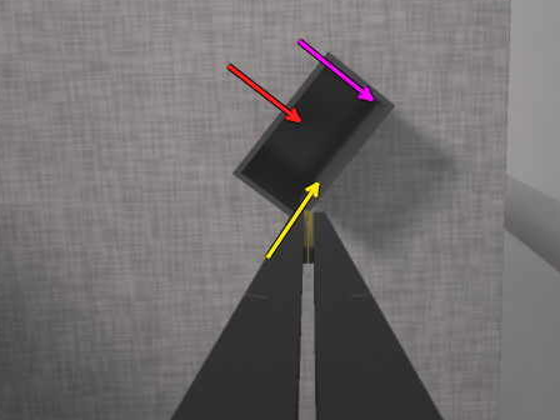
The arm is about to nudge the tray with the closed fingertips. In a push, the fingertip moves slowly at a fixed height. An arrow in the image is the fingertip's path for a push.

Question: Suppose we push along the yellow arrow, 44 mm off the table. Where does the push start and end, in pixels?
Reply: From (268, 256) to (317, 184)

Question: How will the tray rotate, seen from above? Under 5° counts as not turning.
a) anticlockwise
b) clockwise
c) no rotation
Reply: a
